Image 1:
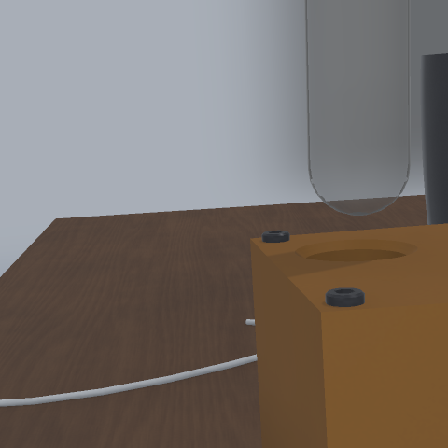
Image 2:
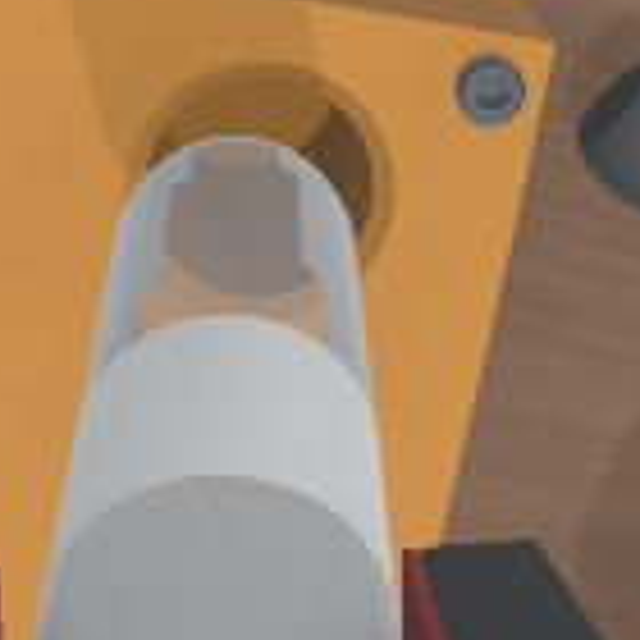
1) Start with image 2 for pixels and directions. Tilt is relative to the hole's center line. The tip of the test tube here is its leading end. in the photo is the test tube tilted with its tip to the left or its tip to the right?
right
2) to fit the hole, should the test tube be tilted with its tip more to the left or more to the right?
left
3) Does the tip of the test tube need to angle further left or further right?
Further left
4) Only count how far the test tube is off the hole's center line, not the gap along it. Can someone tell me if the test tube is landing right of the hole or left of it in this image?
It's landing left of it.
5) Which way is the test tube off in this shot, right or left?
It's off to the left.
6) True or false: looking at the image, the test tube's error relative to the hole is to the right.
False
